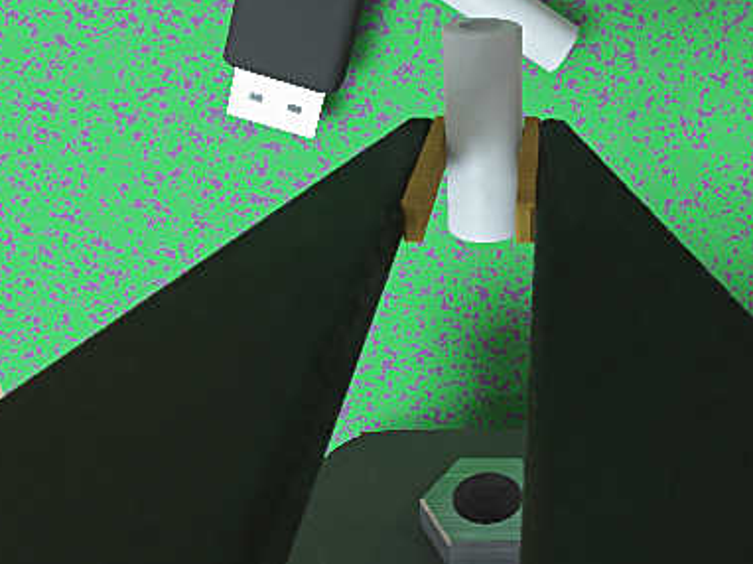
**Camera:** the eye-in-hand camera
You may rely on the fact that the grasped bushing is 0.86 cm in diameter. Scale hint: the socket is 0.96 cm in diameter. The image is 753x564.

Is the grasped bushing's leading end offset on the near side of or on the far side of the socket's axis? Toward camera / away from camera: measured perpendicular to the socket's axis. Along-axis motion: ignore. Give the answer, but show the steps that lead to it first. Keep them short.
Tip at (485,225), socket at (487,497)
Gap along the axis ≈ 41.4 mm
Pushed straight in, it lands at (489,502)
Its miss has a component of 4.9 px to the near side
Scale that way ≈ 5.44 px/mm
Offset = 4.9 / 5.44 = 0.9 mm
=> near side
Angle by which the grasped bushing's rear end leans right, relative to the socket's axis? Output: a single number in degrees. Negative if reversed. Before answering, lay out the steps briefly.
Tip at (485,225)
20 mm back along its center line: (482,58)
If it were straight, that would be at (483,58)
The difference has a component of 1.0 px left
At about 9.31 px/mm, that's 1.0 / 9.31 = 0.1 mm
Its rear end leans asin(0.1 / 20) = 0° that way
=> 0
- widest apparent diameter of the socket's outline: 71 px
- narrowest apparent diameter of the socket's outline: 51 px
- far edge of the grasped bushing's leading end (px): (485,210)
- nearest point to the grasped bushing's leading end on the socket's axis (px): (483,222)
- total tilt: 0°
